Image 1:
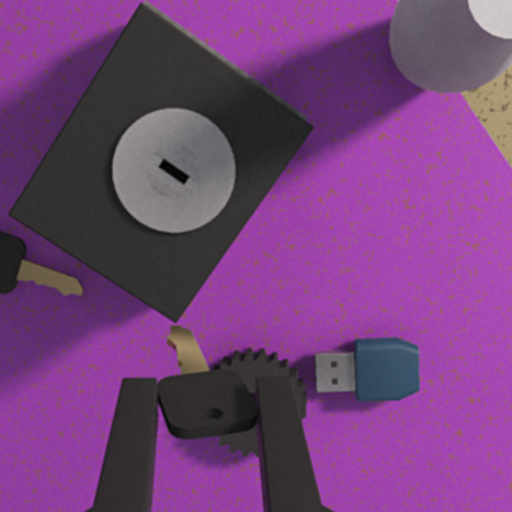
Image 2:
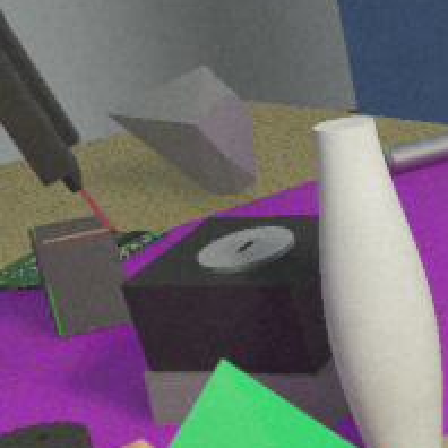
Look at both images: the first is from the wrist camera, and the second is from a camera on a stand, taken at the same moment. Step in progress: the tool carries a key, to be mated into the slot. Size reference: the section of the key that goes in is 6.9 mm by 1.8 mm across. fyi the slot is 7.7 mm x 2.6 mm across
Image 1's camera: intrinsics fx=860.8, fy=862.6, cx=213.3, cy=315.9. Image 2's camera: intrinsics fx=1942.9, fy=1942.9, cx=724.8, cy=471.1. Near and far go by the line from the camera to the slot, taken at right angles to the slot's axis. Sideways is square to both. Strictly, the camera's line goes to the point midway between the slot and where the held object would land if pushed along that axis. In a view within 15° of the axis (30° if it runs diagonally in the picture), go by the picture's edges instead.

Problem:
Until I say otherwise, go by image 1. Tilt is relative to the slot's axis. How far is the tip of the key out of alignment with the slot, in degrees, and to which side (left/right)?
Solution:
14 degrees, left

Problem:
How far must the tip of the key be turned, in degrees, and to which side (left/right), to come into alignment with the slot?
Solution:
14 degrees, right

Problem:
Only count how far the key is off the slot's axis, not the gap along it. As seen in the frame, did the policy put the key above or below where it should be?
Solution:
Below

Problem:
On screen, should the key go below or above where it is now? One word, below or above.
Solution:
above

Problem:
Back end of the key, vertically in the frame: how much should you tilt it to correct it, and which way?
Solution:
14°, up

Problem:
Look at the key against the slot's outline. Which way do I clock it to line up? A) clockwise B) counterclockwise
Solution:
A
